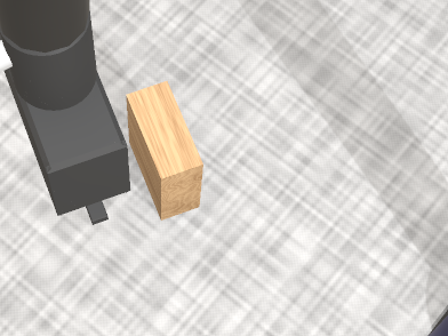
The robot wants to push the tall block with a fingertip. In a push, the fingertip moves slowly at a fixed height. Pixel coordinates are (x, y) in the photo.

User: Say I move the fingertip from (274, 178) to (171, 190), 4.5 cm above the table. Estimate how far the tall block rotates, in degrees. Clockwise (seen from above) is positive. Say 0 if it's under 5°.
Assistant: 33
